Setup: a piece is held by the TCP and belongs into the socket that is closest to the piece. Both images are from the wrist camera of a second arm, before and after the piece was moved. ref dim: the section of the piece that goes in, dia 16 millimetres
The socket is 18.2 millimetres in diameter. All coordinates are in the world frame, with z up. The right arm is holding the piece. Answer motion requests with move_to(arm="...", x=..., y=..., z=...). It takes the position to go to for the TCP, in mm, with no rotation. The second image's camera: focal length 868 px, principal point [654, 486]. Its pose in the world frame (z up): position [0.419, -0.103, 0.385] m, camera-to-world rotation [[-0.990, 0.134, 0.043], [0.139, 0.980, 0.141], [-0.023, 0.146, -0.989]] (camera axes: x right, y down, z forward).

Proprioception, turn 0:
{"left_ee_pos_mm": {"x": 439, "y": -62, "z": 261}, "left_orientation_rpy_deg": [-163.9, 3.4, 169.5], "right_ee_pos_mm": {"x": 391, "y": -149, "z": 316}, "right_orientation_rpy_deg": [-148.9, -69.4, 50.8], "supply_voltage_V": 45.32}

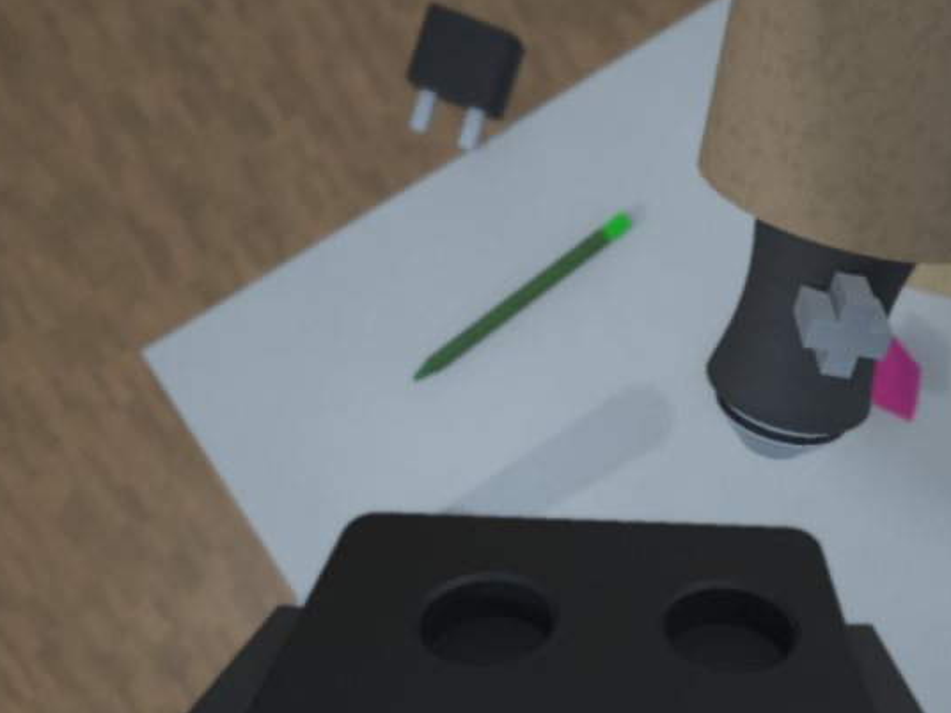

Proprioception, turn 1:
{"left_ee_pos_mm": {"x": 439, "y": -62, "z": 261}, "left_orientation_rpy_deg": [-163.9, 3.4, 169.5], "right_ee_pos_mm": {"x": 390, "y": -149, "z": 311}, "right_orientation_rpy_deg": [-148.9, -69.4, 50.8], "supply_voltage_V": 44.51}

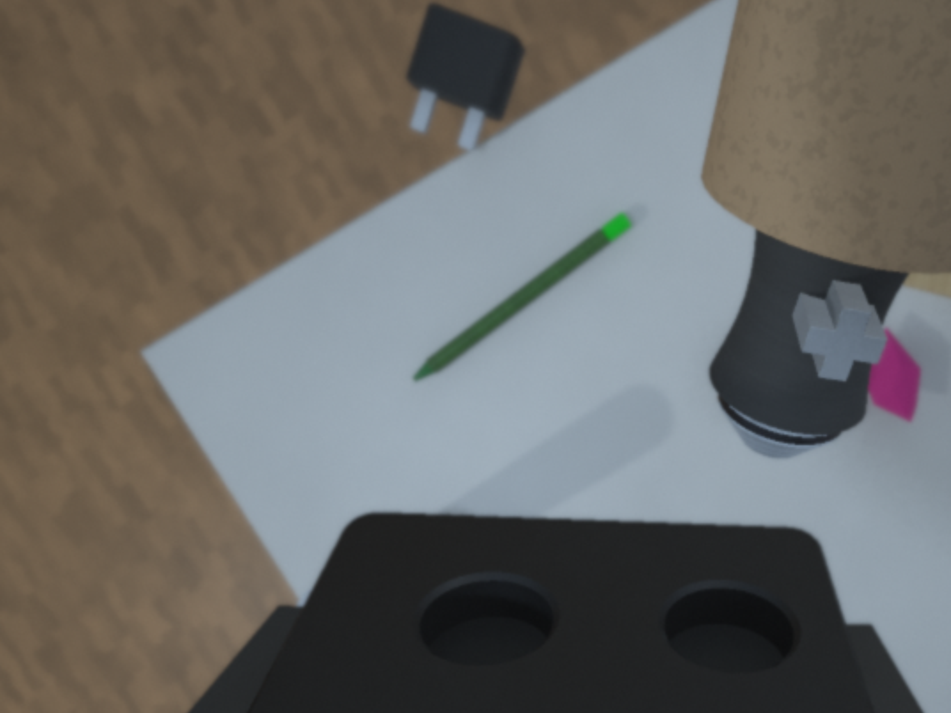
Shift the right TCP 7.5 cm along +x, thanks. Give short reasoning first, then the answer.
Now at {"x": 390, "y": -149, "z": 311}
Move by {"x": 75, "y": 0, "z": 0}
x: 390 + 75 = 465
y: -149 + 0 = -149
z: 311 + 0 = 311
Answer: move_to(arm="right", x=465, y=-149, z=311)
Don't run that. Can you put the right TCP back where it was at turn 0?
move_to(arm="right", x=391, y=-149, z=316)
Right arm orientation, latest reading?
[-148.9, -69.4, 50.8]
